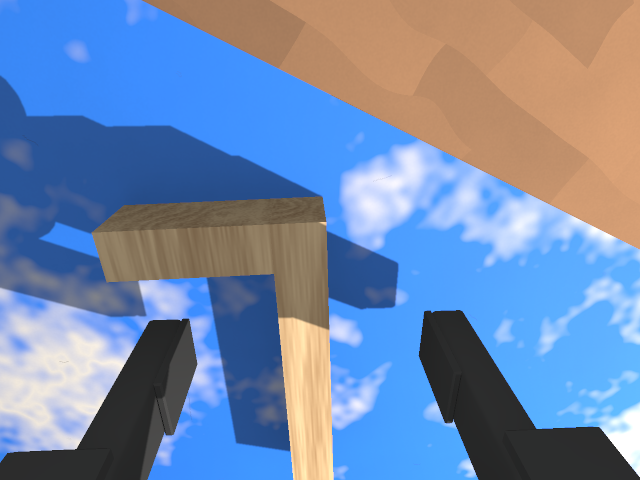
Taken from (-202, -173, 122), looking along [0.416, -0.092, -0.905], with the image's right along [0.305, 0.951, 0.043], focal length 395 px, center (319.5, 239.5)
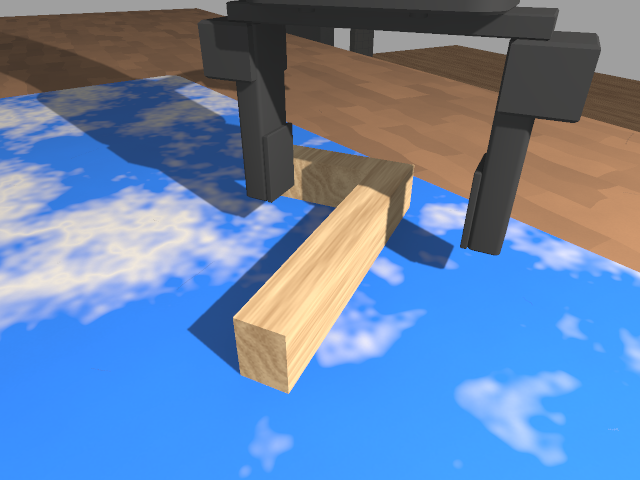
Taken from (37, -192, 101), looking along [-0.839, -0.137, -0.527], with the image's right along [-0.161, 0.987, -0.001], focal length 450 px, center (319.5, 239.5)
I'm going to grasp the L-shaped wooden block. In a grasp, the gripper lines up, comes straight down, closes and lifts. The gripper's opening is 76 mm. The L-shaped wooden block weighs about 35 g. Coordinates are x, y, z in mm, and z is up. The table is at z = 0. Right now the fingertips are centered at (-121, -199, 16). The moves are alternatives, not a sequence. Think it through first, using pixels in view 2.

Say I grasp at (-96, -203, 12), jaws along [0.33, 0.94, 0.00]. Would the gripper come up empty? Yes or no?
Open fingertips: (262, 229) and (457, 287)
Their height above the table: 12 mm
Way in: clear.
The fingers overlap it by 9 mm from their tips.
Width at the pads: 16 mm
Once gripped, the pads press on it head-on.
Weight: about 35 g
Center of mass: (340, 222), 24 mm horizontally from the middle of where it's gripped
The pads can hold that.
Answer: No

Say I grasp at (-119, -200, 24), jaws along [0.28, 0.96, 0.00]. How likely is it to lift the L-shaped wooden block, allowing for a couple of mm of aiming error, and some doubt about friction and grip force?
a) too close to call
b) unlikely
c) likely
Open fingertips: (278, 179) and (465, 217)
Their height above the table: 24 mm
Way in: clear.
Between the pads: nothing. They close 2 mm short of it.
Answer: b

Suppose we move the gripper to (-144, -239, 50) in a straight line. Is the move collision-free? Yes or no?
Path of the gripper's tip: (367, 213) to (277, 107)
Height above the table: 16 mm to 50 mm
Nothing is in the way.
Answer: Yes
